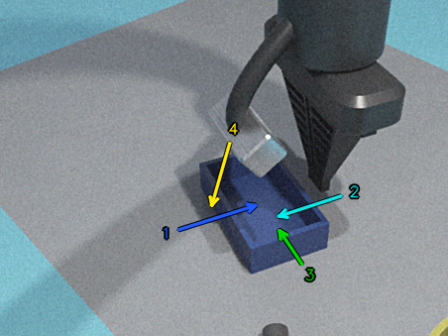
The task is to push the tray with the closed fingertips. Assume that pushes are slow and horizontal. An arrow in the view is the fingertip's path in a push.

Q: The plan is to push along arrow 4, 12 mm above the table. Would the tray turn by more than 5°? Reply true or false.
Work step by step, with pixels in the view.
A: The push goes from (229, 143) to (211, 205).
In the view, it goes mostly down.
The center of mass is at (260, 207).
The push's line passes left of the center of mass.
Pushing down, left of the center of mass, turns it counterclockwise.
Answer: true
